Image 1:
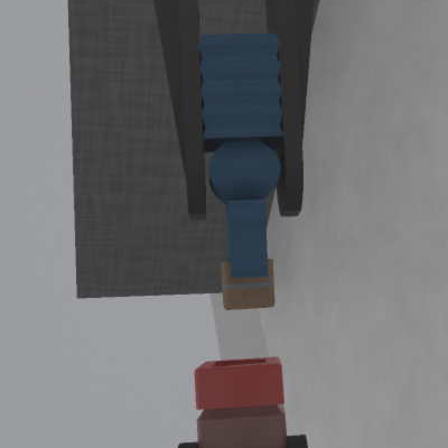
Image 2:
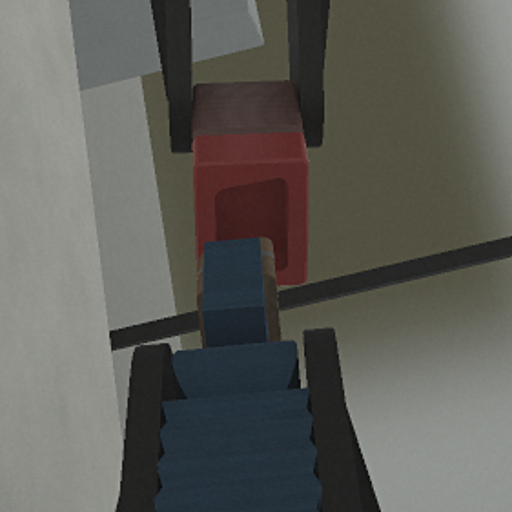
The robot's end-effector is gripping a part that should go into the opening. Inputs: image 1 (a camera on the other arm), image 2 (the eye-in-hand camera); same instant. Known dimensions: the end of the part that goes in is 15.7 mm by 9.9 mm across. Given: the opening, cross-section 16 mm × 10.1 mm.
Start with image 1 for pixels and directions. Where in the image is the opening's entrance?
(239, 362)
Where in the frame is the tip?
(248, 306)
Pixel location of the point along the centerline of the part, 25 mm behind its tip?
(242, 180)
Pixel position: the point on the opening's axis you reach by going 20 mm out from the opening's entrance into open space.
(233, 259)
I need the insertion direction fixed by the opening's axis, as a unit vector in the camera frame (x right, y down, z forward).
[0.07, 0.99, -0.13]
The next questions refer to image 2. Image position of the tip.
(239, 288)
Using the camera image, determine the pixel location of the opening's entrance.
(252, 227)
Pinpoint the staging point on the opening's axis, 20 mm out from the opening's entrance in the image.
(260, 324)
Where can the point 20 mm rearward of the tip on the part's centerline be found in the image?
(241, 389)
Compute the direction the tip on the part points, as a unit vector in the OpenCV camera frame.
[-0.05, -0.33, 0.94]
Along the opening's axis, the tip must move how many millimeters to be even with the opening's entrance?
11 mm
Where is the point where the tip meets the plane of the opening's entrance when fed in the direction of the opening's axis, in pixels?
(236, 238)
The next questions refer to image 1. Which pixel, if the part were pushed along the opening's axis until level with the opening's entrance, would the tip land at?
(251, 360)
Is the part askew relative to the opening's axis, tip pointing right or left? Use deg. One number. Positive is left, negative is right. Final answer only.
+1
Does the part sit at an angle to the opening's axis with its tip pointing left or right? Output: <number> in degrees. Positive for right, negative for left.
-1
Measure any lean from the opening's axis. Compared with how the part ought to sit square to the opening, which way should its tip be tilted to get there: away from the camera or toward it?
Toward it
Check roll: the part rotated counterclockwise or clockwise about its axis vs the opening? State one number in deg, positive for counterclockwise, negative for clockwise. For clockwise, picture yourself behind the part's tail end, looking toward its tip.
+4
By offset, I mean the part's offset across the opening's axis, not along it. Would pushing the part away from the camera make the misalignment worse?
Yes
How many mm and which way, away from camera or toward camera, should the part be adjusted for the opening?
2 mm toward the camera.
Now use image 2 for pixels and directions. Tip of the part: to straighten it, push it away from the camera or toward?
Toward
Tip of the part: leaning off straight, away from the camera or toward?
Away
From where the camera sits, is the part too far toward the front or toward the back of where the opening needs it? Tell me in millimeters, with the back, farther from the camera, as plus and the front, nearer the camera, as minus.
+2 mm
